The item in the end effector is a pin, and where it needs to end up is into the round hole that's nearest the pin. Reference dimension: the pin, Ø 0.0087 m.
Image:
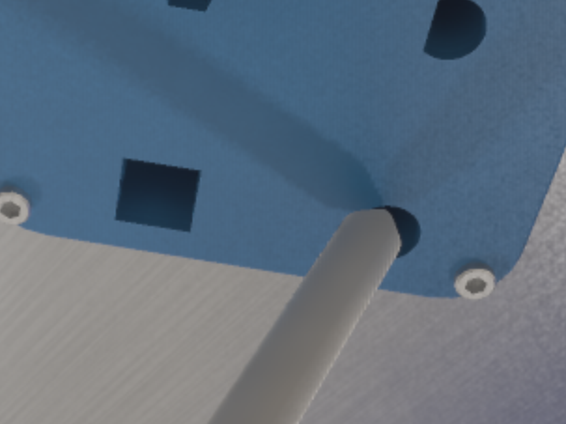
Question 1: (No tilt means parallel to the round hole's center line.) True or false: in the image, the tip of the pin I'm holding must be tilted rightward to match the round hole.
False
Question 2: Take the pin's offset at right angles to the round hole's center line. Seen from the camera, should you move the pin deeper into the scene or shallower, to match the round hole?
Deeper
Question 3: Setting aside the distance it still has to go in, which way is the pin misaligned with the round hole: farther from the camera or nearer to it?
Nearer
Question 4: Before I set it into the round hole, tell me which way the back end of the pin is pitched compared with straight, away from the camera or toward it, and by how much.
Toward the camera by 6°
